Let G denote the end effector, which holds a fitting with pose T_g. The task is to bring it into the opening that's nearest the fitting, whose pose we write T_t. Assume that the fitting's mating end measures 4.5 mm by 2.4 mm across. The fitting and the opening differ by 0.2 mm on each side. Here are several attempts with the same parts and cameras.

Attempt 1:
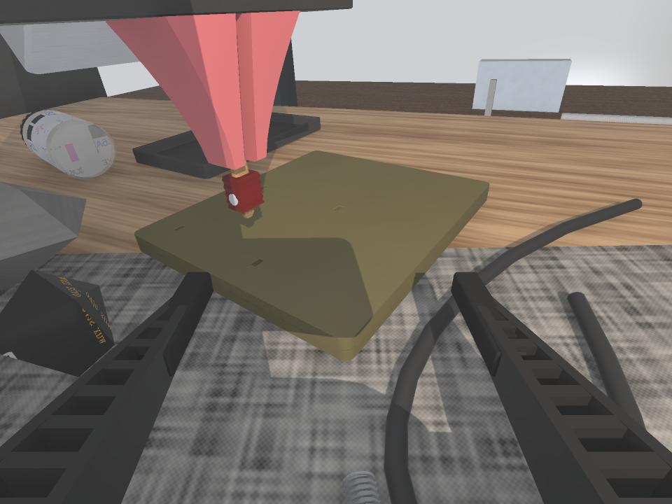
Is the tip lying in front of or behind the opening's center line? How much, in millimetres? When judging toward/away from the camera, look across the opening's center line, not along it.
0 mm
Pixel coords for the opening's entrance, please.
(257, 262)
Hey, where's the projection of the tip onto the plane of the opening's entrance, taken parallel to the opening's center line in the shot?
(257, 262)
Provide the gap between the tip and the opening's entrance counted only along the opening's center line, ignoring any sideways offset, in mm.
21

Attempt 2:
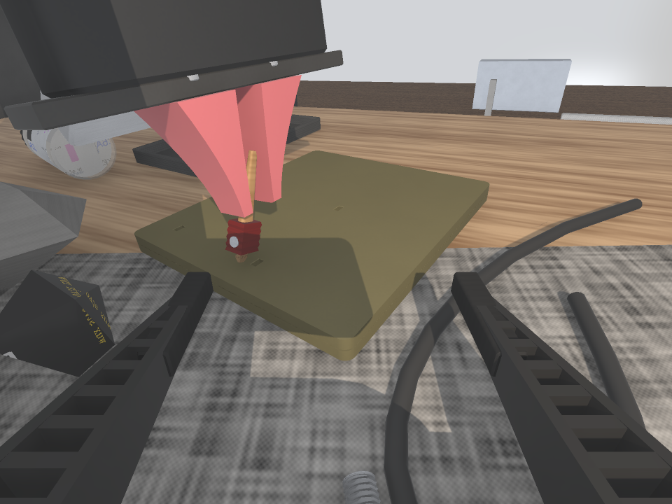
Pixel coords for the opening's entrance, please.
(257, 262)
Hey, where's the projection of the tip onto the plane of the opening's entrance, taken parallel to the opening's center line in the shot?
(241, 264)
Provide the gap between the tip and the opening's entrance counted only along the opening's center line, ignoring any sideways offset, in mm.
1

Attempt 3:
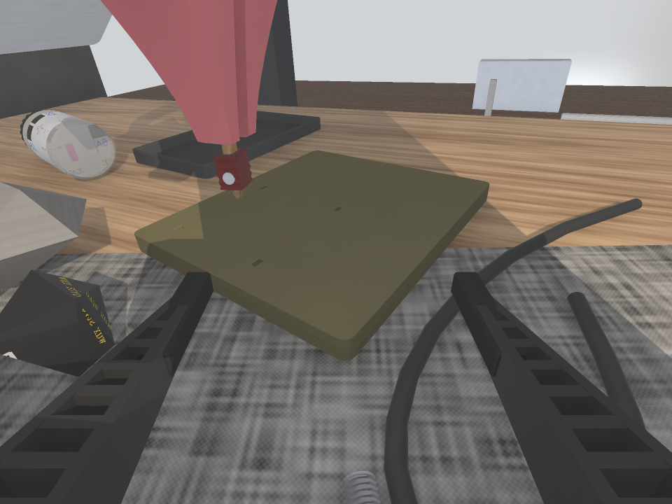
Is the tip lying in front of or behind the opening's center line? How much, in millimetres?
3 mm behind
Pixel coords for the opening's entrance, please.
(257, 262)
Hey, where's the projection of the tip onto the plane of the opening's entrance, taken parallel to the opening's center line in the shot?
(252, 259)
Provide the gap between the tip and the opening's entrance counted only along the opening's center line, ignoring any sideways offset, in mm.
29

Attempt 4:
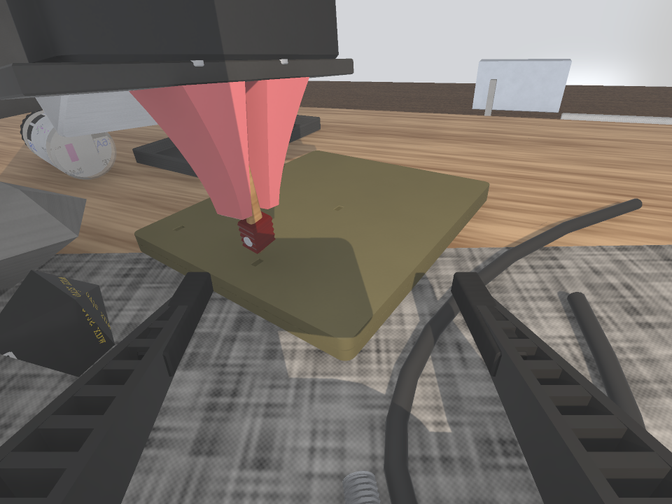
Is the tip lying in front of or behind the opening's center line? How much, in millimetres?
3 mm behind
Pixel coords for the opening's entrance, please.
(257, 262)
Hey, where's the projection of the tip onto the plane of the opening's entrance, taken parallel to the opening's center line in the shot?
(262, 257)
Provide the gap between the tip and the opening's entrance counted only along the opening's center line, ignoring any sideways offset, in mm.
3

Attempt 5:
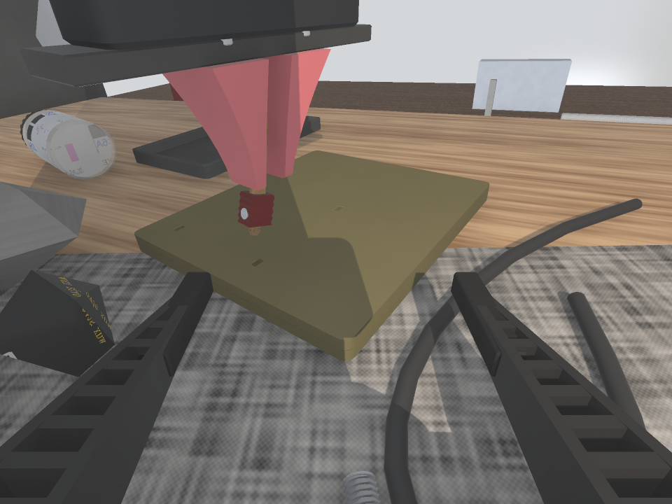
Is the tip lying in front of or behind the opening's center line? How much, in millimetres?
3 mm behind
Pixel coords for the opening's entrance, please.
(257, 262)
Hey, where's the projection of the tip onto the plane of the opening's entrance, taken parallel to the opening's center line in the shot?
(258, 257)
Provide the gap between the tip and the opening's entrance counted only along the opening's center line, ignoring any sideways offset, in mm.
11
